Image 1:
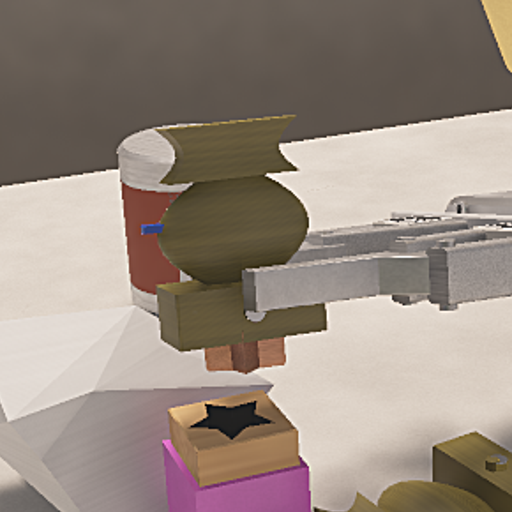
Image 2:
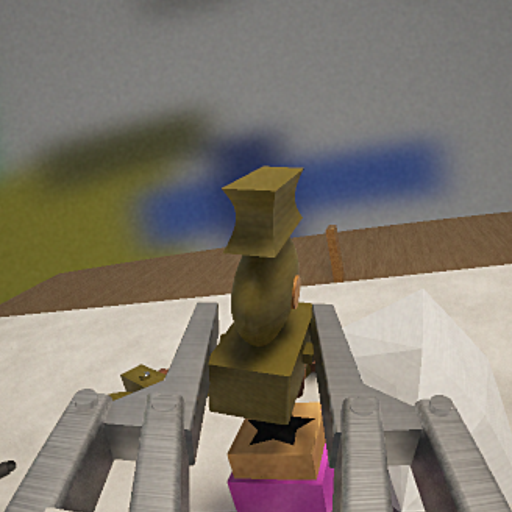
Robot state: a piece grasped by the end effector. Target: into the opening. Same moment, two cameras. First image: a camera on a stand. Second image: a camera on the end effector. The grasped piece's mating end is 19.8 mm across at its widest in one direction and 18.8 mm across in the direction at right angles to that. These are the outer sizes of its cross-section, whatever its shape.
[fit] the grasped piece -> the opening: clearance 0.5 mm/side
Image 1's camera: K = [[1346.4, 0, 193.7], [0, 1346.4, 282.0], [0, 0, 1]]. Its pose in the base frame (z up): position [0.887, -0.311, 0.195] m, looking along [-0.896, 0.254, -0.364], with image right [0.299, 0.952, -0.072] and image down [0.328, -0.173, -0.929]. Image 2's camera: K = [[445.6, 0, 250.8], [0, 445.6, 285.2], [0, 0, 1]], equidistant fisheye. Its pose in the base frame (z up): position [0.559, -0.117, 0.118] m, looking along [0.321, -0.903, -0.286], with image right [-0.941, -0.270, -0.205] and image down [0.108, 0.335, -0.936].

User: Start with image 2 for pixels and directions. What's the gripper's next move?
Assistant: Tilt the piece's top 11° left and 7° farther from the camera, pivoting on its tip. Shift the piece 0.002 m right and 0.005 m farther from the camera. Then guide it straight in.
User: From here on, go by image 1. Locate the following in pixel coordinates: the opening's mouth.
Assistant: (231, 418)
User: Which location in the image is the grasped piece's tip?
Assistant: (246, 365)
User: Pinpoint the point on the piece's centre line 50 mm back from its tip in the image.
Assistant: (228, 164)
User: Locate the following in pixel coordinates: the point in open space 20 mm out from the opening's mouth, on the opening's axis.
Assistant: (226, 345)
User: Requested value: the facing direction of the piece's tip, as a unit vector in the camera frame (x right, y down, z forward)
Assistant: [0.09, 0.98, 0.15]
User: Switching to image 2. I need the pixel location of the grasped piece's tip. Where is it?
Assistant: (266, 398)
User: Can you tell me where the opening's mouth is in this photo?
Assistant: (278, 426)
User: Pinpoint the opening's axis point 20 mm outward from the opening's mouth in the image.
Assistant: (265, 369)
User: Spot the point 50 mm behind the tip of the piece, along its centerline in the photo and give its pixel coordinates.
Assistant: (268, 220)
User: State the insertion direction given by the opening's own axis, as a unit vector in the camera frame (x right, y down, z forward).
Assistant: [0.20, 0.94, 0.29]
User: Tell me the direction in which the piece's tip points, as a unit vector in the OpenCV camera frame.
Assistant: [0.01, 0.92, 0.39]
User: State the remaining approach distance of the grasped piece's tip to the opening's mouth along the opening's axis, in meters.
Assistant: 0.014 m
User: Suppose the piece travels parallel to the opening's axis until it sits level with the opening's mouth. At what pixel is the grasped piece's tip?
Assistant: (275, 436)
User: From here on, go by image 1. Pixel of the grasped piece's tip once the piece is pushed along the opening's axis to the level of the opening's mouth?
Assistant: (249, 414)
